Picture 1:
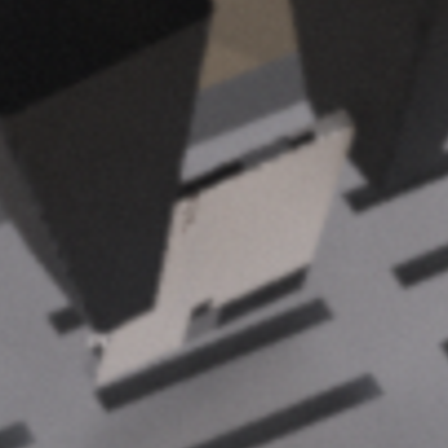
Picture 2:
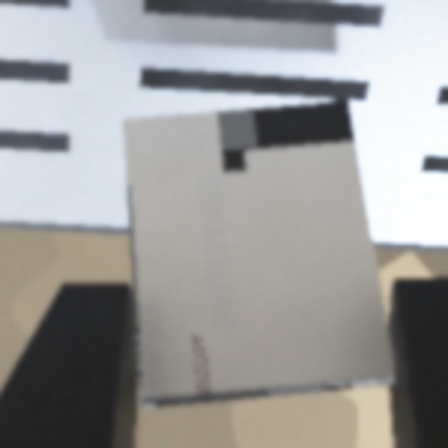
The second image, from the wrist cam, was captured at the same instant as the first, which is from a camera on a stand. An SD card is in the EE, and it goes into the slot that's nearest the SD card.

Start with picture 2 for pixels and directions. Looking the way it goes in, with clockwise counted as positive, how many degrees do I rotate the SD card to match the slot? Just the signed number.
+6
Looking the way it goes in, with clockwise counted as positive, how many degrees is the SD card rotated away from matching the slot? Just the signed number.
-6
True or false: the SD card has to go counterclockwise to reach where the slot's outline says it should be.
False.
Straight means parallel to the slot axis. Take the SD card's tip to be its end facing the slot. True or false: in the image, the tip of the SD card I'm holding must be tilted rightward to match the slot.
True
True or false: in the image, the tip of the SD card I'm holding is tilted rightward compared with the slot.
False
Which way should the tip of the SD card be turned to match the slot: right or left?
Right
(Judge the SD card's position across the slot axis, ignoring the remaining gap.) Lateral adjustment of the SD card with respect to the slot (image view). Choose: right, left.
Right
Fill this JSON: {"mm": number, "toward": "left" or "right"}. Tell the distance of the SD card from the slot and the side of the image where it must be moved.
{"mm": 2, "toward": "right"}
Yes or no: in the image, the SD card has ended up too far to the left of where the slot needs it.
Yes
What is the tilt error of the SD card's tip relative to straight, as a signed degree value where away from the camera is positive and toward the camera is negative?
-12°
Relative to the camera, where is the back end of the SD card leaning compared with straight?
Away from the camera
